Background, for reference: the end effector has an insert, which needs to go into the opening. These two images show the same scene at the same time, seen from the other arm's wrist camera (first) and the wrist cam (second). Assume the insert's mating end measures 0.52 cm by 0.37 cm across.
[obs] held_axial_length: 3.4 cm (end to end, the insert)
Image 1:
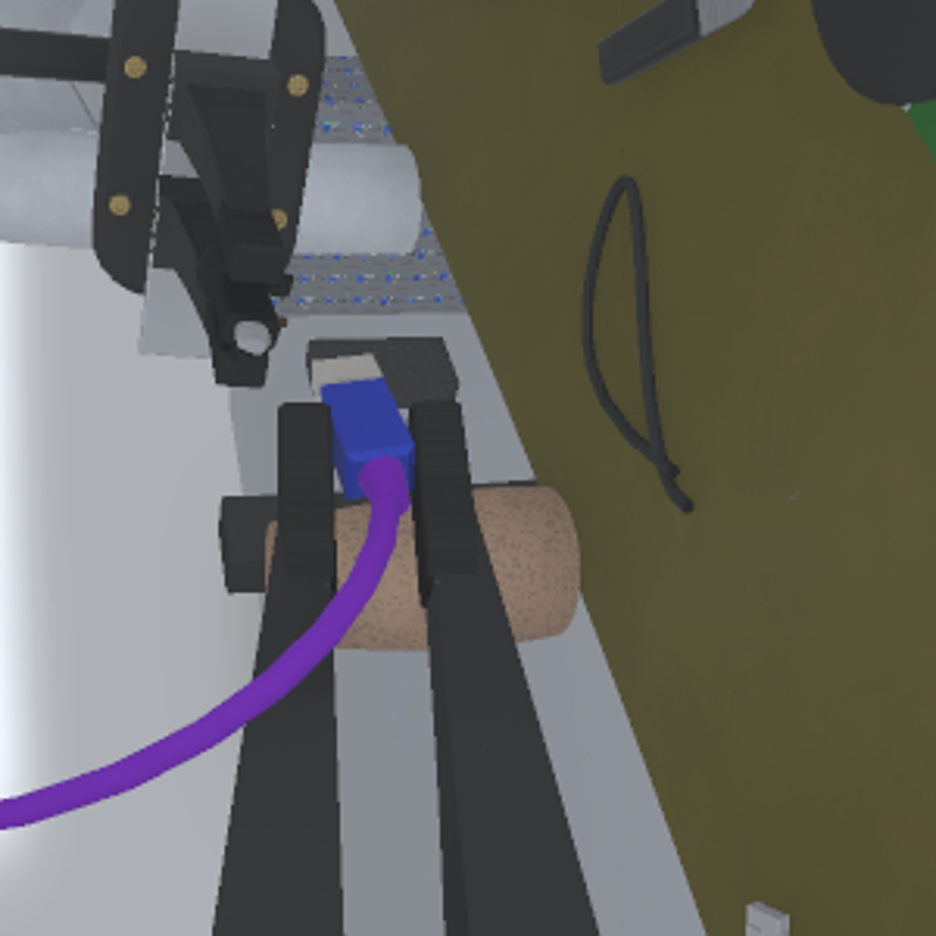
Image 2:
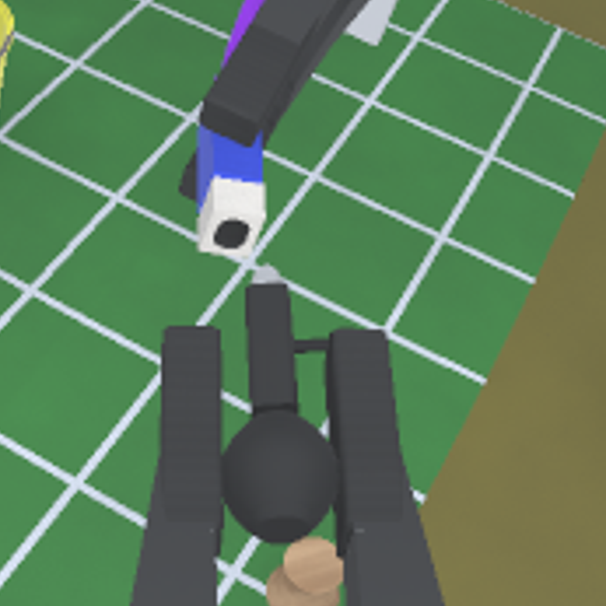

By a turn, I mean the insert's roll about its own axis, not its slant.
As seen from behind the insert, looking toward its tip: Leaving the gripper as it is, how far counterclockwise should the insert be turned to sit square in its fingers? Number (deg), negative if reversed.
-9

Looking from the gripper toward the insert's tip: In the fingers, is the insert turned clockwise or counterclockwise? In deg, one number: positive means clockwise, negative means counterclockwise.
-9

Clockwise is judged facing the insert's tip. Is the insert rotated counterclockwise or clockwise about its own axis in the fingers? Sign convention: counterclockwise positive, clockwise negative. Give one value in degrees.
-9

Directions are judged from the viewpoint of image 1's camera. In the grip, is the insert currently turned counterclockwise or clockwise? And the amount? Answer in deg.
Clockwise, 9°
